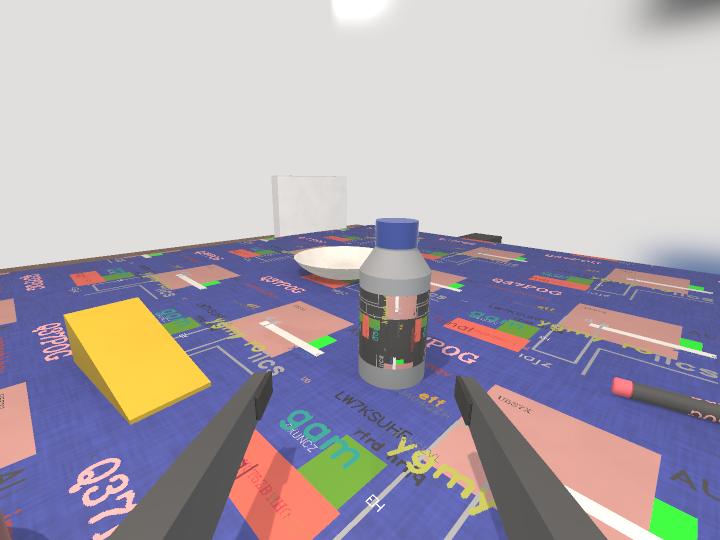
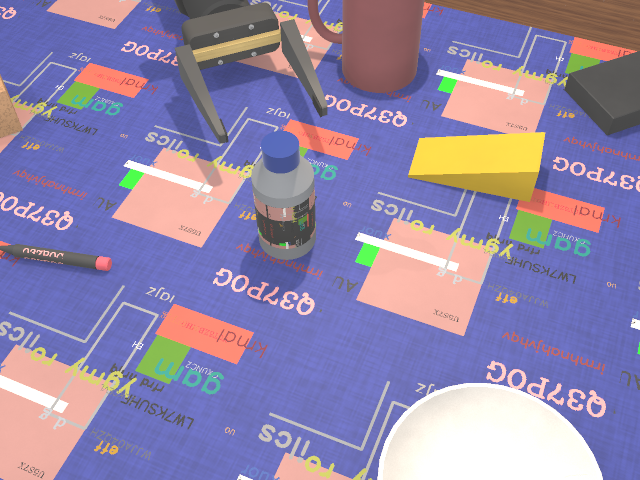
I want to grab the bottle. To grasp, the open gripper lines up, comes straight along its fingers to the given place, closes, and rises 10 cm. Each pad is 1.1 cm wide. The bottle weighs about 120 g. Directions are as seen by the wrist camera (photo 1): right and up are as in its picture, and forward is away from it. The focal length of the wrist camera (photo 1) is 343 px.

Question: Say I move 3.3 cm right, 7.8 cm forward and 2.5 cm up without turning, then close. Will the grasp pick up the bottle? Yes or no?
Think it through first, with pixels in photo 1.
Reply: Open fingertips: (349, 308) and (471, 310)
Their height above the table: 4.9 cm
Way in: clear.
The fingers overlap it by 2.1 cm from their tips.
Width at the pads: 4.6 cm
Once gripped, the pads press on it about 10° from head-on.
Weight: about 120 g
Center of mass: (393, 310)
The pads can hold that.
Answer: Yes

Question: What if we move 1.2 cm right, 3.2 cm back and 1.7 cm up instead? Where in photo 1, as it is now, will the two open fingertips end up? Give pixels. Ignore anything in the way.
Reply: (282, 364) and (510, 369)

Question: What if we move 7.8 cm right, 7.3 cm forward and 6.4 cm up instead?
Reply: (415, 252) and (541, 254)

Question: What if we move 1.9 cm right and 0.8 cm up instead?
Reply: (314, 364) and (496, 368)

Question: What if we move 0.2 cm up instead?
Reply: (272, 375) and (454, 380)
